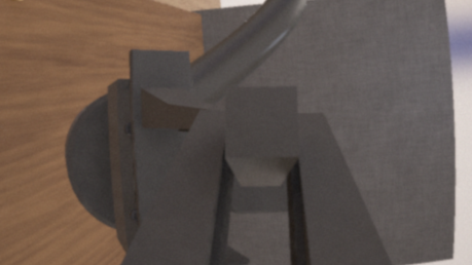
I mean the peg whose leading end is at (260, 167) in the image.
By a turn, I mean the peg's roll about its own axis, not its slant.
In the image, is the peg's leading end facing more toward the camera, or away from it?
Away
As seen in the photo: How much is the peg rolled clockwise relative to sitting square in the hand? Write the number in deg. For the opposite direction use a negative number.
-2
